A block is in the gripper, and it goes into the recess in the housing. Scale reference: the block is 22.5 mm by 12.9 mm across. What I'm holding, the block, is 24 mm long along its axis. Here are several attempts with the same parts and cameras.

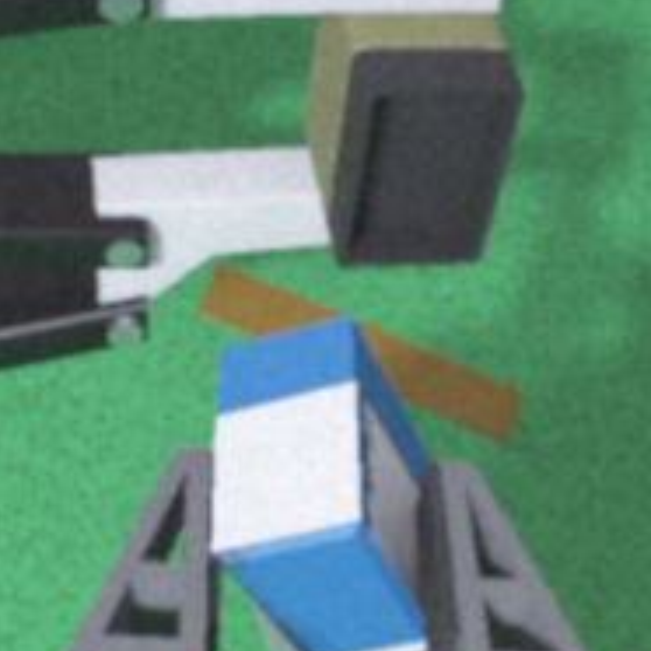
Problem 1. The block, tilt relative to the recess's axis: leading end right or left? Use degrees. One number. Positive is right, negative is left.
8
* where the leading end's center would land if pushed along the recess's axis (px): (287, 196)

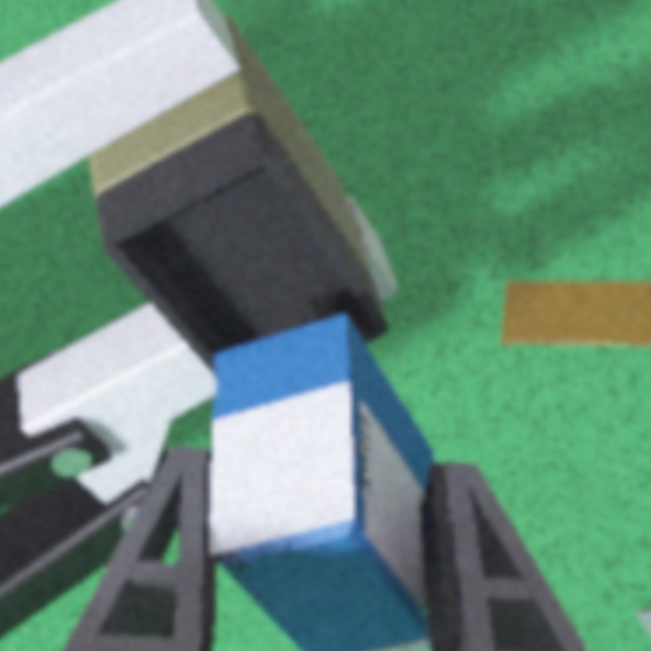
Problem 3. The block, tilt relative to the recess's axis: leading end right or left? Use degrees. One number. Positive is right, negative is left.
11
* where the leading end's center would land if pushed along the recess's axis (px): (316, 350)

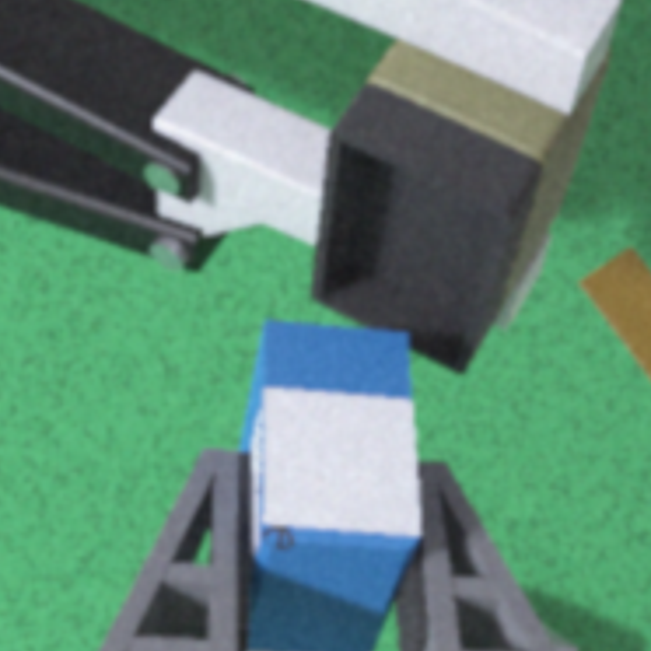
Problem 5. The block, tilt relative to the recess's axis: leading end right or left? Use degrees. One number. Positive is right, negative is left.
-26
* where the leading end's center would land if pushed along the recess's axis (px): (365, 321)

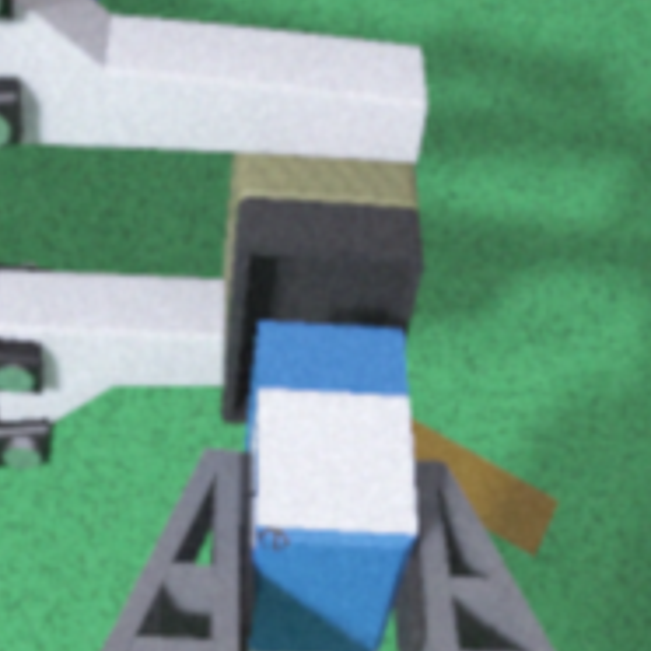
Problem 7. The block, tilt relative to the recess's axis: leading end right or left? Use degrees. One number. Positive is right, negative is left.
0
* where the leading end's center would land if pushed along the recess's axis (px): (316, 345)

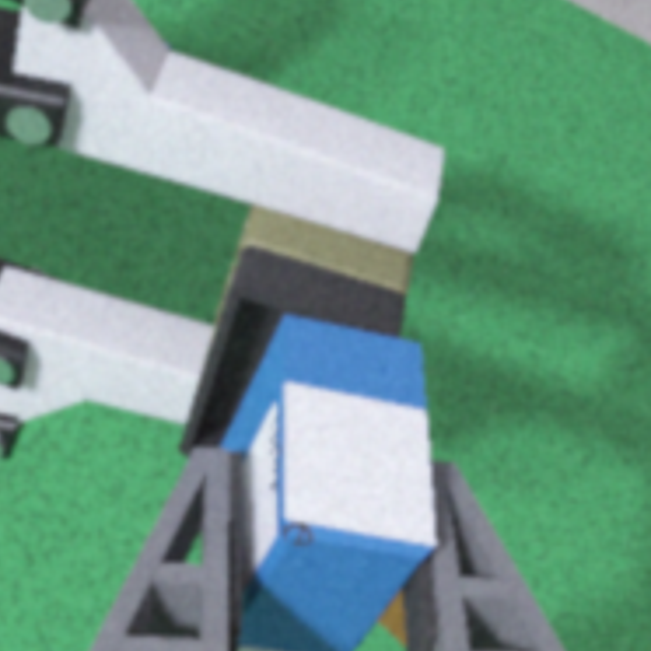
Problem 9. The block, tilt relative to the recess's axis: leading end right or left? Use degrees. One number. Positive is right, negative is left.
-10
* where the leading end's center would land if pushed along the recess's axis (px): (324, 344)

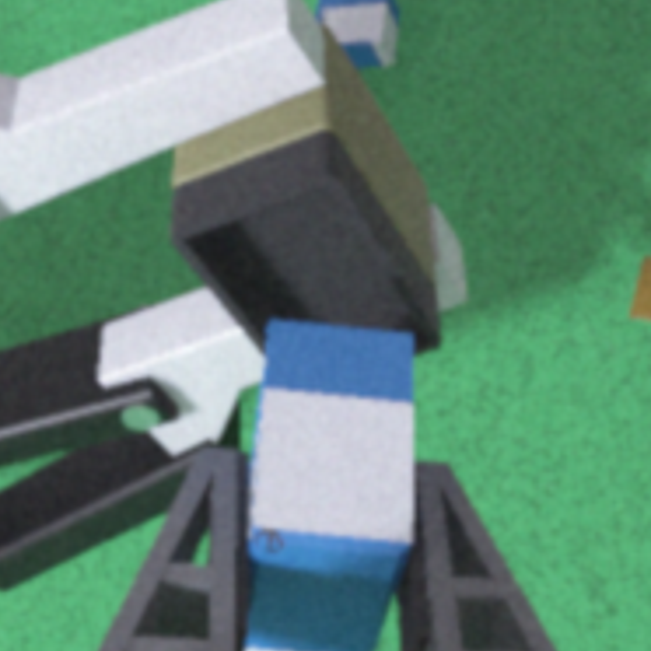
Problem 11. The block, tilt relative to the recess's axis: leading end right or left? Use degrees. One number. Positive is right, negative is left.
3
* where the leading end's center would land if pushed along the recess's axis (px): (325, 317)

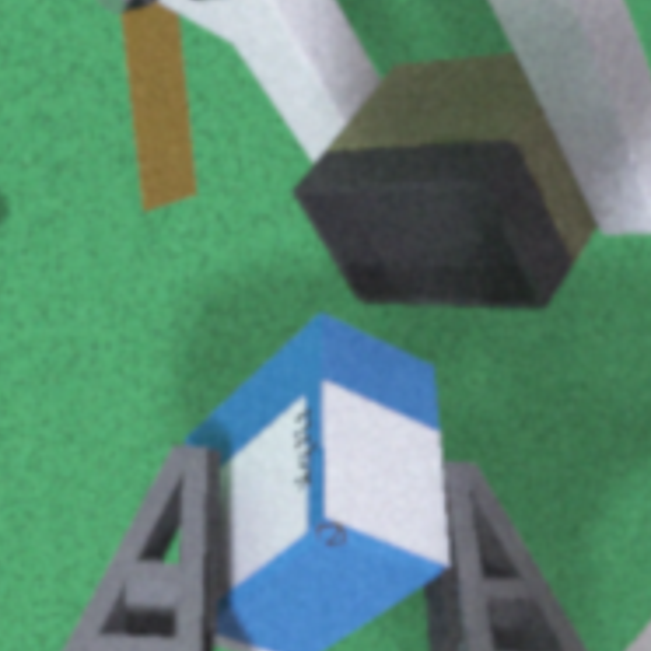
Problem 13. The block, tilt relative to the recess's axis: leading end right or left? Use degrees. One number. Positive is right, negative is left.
-28
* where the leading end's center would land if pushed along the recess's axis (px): (429, 225)

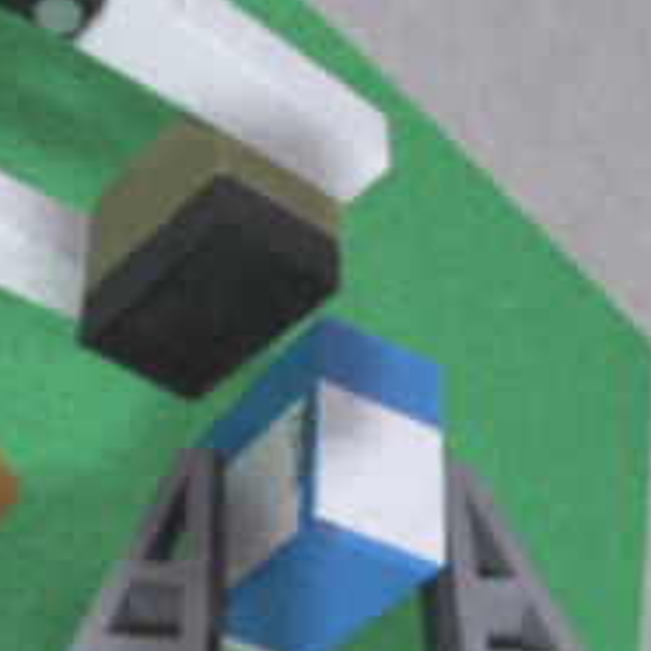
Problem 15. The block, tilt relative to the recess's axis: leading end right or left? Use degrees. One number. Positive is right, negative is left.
2
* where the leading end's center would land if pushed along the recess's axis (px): (310, 246)
